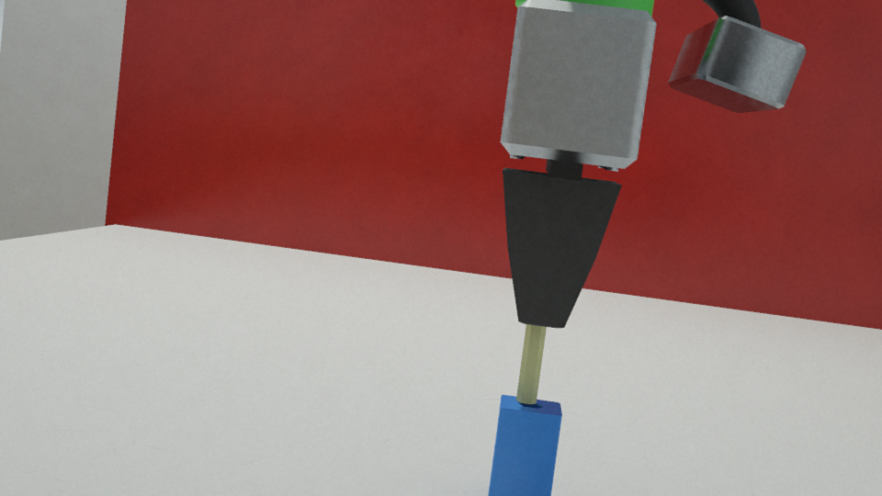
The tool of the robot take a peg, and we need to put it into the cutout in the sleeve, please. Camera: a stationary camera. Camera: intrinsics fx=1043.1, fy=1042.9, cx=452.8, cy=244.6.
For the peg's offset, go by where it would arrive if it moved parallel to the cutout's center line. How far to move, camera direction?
3.0 mm toward the camera.

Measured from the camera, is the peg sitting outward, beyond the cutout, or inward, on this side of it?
Outward

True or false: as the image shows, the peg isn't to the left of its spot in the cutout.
False

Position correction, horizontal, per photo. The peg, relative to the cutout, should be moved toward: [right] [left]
Right
